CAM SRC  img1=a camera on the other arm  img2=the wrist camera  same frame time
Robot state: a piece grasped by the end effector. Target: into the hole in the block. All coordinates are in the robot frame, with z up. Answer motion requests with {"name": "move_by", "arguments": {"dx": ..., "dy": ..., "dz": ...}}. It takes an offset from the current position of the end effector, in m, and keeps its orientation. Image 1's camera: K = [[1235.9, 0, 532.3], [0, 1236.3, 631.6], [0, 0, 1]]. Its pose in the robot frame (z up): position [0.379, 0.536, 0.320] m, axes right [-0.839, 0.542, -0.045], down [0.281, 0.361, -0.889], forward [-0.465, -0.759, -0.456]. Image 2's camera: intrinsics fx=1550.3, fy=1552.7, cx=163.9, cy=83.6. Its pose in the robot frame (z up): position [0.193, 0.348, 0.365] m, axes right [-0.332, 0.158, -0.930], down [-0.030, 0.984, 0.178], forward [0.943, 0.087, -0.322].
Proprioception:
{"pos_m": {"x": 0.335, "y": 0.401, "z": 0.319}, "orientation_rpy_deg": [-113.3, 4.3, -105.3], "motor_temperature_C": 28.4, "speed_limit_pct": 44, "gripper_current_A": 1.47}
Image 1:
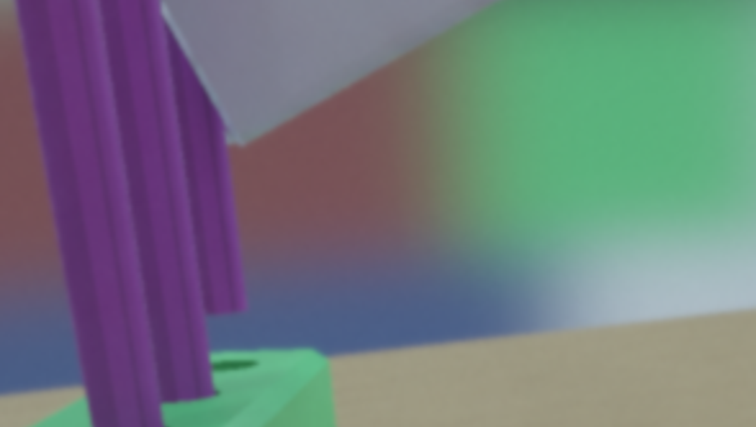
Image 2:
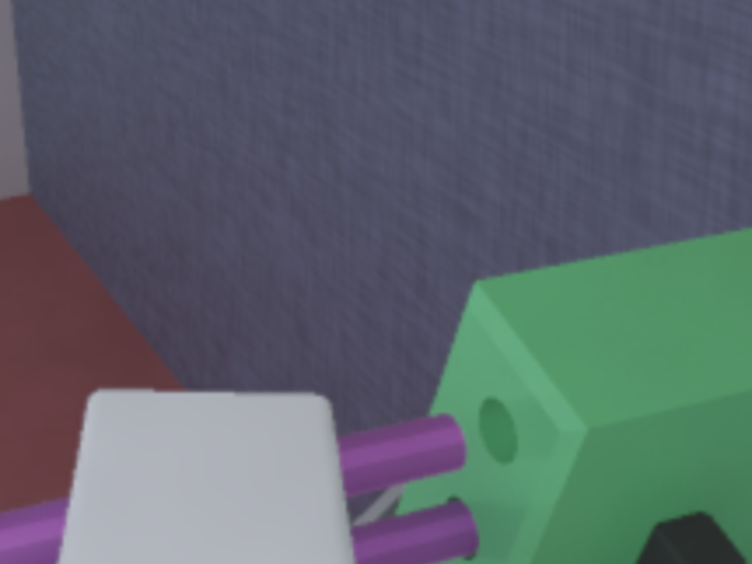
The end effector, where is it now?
{"x": 0.335, "y": 0.401, "z": 0.319}
